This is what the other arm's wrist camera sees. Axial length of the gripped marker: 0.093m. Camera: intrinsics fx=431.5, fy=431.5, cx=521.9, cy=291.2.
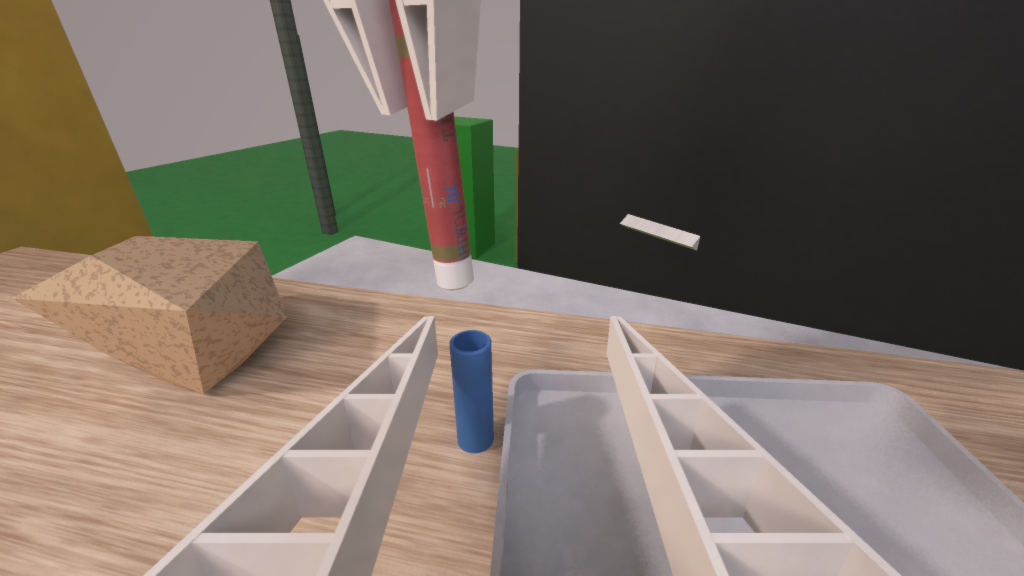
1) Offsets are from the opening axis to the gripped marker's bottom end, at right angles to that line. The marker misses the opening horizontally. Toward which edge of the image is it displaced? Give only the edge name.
left
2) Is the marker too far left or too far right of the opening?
left
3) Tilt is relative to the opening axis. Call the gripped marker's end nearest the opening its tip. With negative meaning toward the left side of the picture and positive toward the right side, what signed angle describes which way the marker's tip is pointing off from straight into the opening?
+4°
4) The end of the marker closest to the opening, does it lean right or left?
It leans right.
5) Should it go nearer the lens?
No
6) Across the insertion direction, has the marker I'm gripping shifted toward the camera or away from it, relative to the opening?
It has shifted toward the camera.
